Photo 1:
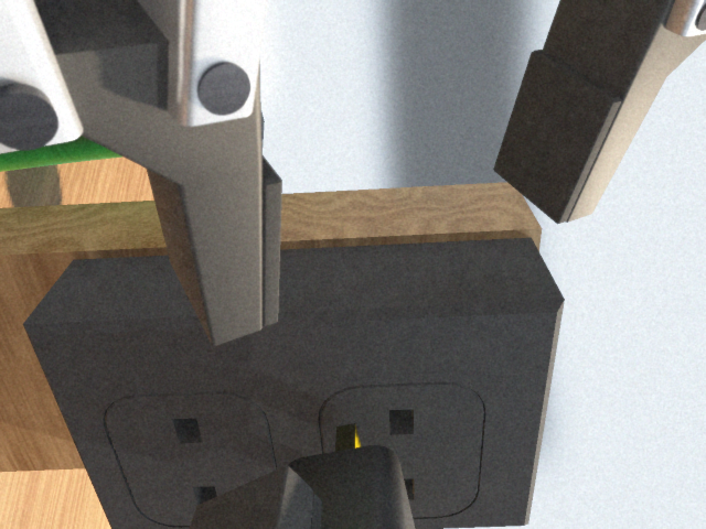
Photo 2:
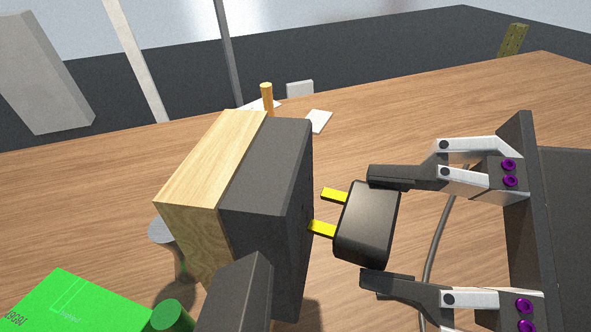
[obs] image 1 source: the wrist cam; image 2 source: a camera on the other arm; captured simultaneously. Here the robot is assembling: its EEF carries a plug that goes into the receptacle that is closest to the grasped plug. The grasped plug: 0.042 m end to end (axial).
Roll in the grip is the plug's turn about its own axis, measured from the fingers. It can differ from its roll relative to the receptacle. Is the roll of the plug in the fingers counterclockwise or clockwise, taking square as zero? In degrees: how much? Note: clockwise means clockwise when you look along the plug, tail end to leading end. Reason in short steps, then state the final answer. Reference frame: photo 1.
Across its leading end, its midline runs from [351, 479] to [369, 476]
Square in the fingers, that would run from [352, 482] to [368, 473]
So it's rolled about 21° clockwise
So: Clockwise, 21°
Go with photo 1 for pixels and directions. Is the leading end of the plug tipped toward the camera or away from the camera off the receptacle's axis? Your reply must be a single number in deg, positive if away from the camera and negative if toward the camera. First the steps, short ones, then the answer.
If it were straight, the plug would be seen about 51° from end-on
It's seen about 40° from end-on
Its tail end leans 51 - 40 = 11° toward the camera, so its leading end points away from the camera
So: +11
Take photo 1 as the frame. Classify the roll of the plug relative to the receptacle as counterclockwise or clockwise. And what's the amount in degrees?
Counterclockwise, 9°
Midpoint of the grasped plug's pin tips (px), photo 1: [360, 478]
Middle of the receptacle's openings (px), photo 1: [402, 457]
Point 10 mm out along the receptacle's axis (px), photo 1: [405, 495]
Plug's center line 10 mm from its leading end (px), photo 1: [360, 512]
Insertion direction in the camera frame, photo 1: [0.00, -0.52, 0.85]
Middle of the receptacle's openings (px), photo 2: [305, 195]
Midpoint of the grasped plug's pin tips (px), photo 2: [315, 208]
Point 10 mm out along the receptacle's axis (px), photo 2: [324, 197]
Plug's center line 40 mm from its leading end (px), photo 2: [389, 229]
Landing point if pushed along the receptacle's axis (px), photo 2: [306, 207]
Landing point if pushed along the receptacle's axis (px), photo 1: [360, 458]
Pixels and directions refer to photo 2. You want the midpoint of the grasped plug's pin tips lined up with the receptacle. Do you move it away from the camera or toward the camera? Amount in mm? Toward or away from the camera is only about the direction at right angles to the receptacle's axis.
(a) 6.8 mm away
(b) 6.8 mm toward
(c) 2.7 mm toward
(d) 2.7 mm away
b
